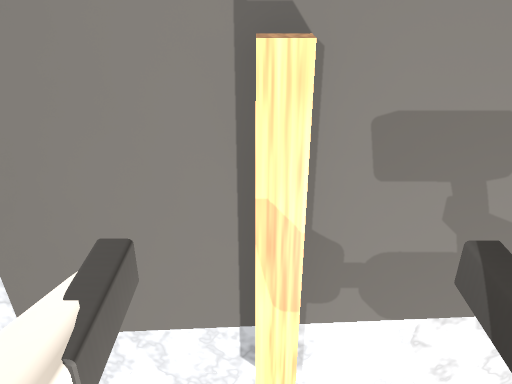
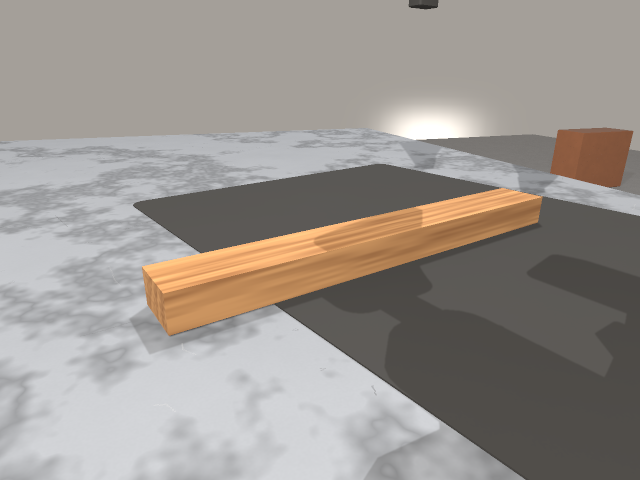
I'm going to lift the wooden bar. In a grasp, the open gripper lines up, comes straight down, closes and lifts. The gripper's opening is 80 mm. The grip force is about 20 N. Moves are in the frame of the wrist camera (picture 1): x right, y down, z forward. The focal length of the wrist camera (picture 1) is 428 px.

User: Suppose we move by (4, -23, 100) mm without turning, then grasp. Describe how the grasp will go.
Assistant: It's held firmly, and lifts cleanly.

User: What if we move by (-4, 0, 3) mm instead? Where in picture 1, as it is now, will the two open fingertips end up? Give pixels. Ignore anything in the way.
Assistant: (123, 259) and (436, 261)

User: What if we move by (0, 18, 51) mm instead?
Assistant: (175, 288) and (392, 289)
